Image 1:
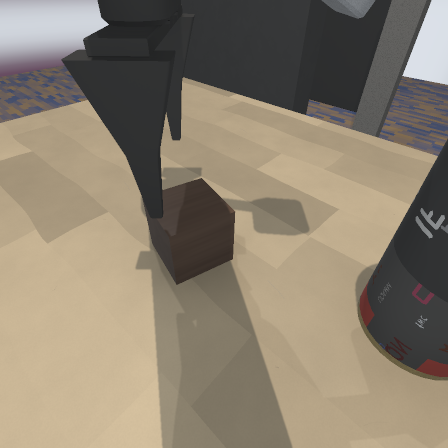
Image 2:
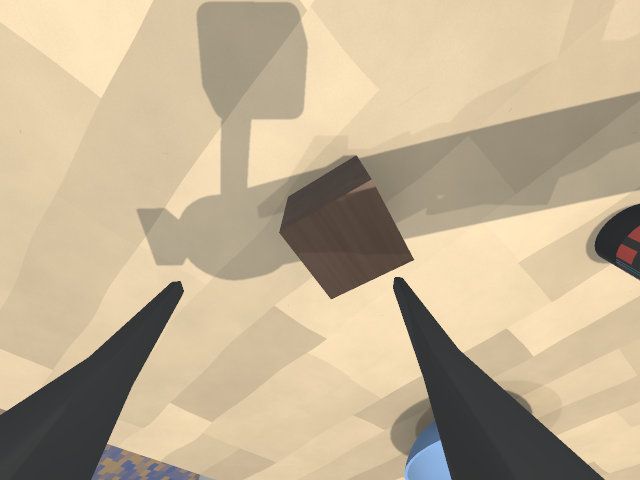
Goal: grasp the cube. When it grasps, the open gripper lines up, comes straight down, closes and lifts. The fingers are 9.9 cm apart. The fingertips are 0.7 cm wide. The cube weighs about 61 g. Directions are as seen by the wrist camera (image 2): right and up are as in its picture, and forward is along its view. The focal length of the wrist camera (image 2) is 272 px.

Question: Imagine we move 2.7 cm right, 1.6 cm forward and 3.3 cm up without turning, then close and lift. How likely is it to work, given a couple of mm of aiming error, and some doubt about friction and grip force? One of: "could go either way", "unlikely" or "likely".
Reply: likely

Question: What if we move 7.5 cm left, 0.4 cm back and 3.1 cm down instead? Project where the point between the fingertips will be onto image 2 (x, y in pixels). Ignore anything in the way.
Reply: [121, 353]

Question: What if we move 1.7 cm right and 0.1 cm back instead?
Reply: [324, 284]

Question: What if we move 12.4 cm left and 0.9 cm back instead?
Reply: [3, 287]

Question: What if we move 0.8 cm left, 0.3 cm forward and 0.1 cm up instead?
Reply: [271, 281]

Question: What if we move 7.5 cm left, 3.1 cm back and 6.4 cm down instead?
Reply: [67, 477]

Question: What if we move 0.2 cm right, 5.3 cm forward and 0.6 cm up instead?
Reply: [301, 262]
